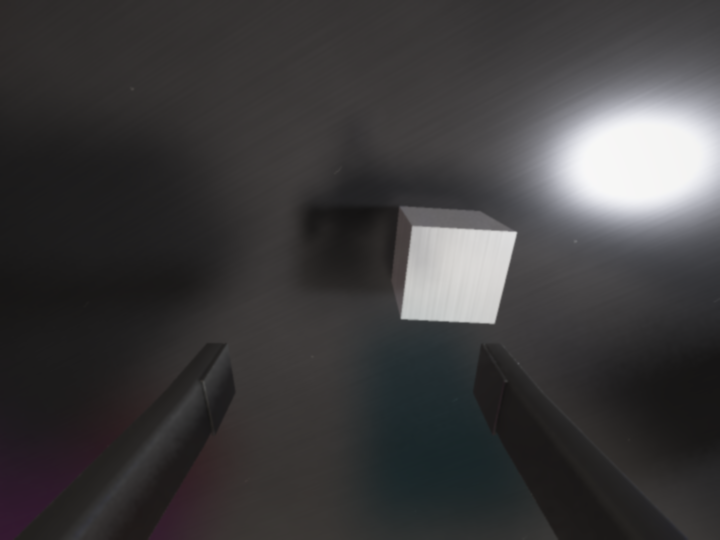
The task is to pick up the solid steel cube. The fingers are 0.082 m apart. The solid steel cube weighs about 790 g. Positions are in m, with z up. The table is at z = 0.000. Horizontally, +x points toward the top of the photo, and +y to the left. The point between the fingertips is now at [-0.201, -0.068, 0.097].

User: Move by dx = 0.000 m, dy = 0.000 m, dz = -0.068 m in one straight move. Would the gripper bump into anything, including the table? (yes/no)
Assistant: yes
